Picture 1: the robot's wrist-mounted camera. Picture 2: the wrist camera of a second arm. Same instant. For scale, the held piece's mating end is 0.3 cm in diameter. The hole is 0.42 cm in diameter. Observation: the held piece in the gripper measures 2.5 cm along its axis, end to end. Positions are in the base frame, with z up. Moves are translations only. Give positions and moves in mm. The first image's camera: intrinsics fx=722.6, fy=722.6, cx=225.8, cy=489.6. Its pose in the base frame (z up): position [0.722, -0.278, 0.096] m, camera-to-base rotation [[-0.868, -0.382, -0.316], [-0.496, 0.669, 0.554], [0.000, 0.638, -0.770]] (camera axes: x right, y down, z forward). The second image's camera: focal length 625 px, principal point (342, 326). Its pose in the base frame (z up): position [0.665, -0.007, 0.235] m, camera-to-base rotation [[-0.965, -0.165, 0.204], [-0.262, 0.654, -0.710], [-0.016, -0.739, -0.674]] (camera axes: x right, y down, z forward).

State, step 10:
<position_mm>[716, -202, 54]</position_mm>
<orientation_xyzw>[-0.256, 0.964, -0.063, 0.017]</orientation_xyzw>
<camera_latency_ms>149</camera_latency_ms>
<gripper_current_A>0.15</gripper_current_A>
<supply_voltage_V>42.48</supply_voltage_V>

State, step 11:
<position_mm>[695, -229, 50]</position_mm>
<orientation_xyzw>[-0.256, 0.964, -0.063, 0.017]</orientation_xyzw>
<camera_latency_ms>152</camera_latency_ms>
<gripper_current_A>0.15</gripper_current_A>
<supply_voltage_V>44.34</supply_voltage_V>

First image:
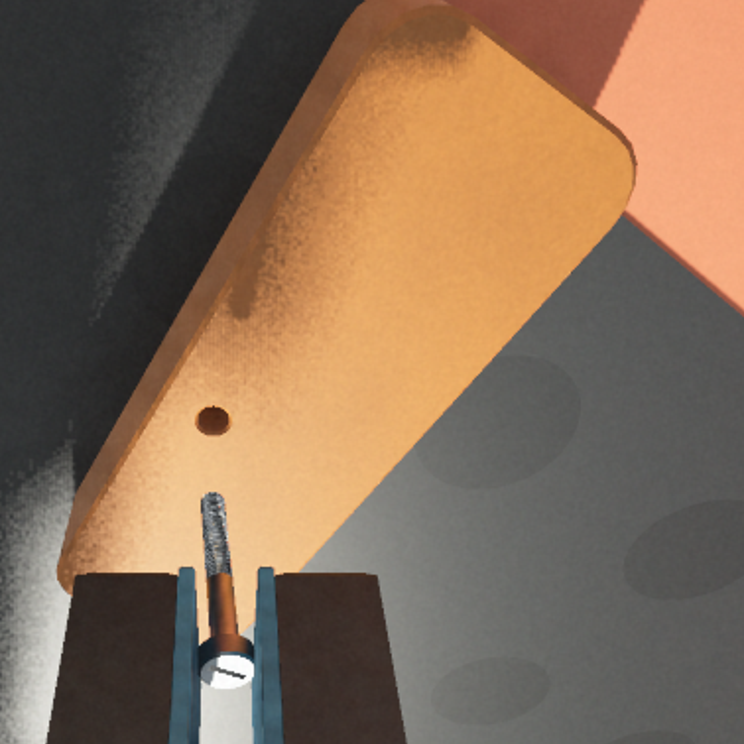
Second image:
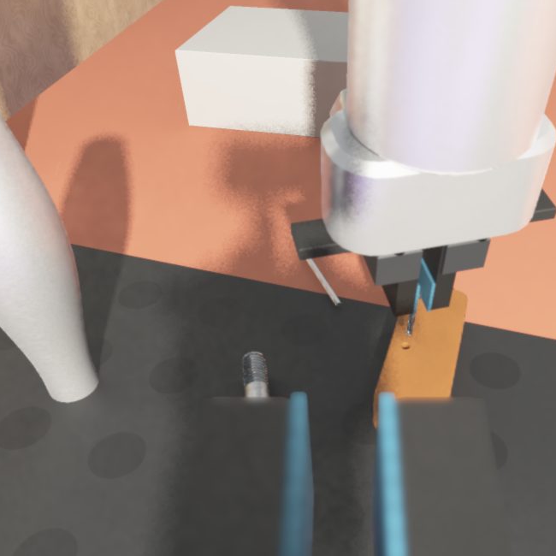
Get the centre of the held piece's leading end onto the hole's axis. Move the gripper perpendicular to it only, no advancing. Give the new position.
[697, -232, 50]
